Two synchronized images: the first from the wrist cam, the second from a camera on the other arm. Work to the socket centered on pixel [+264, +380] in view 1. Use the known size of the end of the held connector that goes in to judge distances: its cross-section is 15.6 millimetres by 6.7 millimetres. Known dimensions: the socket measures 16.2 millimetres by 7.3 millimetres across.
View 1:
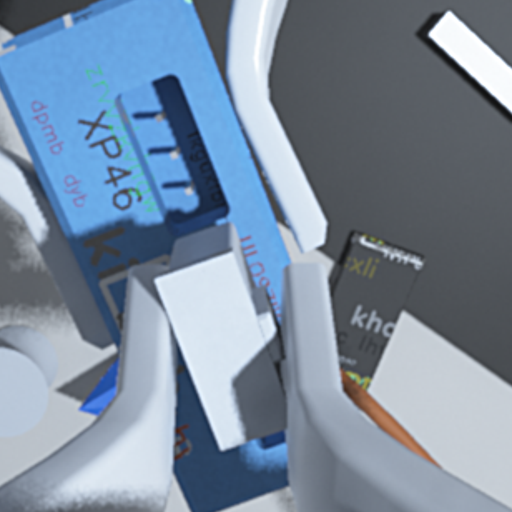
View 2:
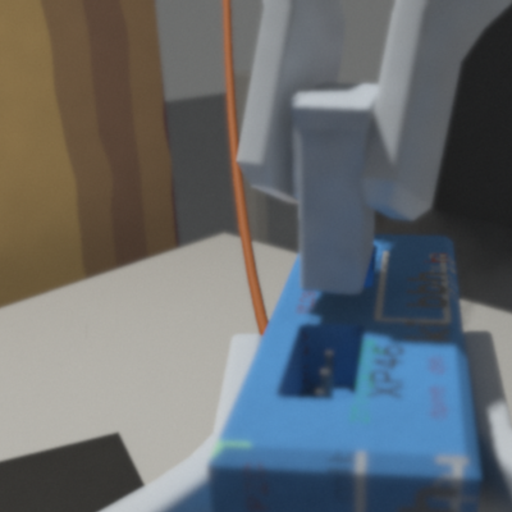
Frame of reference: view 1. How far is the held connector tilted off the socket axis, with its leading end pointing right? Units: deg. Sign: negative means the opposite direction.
1
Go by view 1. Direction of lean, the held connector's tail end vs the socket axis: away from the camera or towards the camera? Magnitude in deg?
0 deg
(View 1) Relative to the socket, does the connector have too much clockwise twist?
Yes.
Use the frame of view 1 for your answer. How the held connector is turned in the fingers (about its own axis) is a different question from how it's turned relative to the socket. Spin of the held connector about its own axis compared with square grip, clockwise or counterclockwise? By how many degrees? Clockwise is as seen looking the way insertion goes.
19 deg counterclockwise
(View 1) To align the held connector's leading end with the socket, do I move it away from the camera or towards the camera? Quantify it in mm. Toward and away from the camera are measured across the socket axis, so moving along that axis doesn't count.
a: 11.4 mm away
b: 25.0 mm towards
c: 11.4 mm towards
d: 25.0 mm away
a
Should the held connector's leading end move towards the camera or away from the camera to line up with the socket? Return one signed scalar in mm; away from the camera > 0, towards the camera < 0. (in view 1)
11.4
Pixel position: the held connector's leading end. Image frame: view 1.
[227, 297]
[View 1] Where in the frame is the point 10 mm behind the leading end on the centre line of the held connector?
[227, 324]
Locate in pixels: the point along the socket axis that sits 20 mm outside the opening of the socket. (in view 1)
[275, 452]
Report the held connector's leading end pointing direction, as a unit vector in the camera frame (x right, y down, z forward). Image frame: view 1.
[-0.01, -0.30, 0.96]
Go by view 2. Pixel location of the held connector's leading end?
[339, 268]
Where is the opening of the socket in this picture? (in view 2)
[347, 263]
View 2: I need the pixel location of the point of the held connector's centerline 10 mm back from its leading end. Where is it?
[340, 181]
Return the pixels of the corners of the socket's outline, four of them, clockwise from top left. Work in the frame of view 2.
[327, 243], [378, 244], [371, 287], [312, 285]
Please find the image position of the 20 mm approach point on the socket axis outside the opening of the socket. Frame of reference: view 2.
[347, 104]
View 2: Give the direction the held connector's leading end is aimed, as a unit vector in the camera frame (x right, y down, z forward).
[-0.02, 0.87, 0.49]
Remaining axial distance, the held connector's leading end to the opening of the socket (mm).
3.8 mm
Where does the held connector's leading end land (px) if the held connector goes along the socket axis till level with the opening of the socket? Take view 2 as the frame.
[339, 298]
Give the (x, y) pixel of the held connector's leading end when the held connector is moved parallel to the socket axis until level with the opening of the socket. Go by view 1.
[226, 288]
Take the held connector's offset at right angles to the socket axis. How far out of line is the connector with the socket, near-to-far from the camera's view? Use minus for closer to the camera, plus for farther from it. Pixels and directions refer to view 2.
-11.7 mm
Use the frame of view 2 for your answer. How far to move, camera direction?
11.7 mm away from the camera.
